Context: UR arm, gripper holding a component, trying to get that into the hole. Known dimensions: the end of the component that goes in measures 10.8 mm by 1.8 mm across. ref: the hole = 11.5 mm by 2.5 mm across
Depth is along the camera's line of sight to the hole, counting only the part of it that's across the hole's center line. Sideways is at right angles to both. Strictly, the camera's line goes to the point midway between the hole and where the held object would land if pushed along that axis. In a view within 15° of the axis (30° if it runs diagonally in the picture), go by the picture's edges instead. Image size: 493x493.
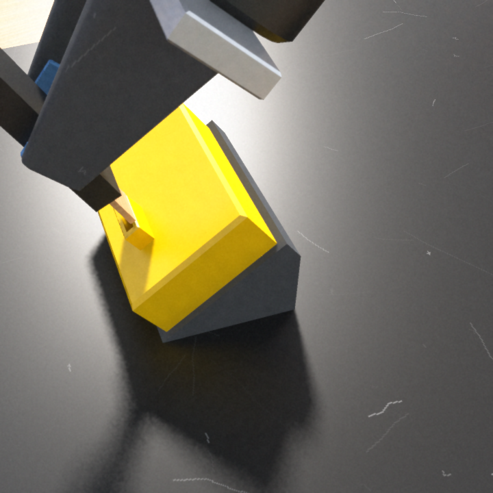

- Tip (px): [128, 209]
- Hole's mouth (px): [124, 216]
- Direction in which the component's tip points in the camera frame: [0.41, 0.47, 0.78]
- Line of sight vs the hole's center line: 54 degrees
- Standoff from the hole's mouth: 0.7 mm
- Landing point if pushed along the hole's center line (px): [130, 210]
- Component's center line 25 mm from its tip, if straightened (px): [63, 160]
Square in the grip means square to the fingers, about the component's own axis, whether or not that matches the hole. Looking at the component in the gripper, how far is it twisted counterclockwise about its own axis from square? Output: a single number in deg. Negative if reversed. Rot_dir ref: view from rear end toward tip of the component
1
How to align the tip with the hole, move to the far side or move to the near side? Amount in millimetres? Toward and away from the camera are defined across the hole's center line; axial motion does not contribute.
0.4 mm to the far side
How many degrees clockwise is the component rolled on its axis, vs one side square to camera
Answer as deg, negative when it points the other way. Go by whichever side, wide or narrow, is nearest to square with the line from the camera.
18
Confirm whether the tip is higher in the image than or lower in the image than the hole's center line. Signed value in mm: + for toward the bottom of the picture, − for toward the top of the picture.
-2.2
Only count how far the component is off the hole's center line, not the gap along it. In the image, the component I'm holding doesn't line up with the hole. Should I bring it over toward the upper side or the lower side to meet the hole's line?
lower
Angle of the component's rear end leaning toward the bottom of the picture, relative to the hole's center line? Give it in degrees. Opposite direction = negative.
-5
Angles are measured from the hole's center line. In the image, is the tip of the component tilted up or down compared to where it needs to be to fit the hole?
down
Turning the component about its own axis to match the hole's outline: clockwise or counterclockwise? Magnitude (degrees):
2 degrees counterclockwise
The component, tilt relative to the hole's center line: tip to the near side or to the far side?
Far side
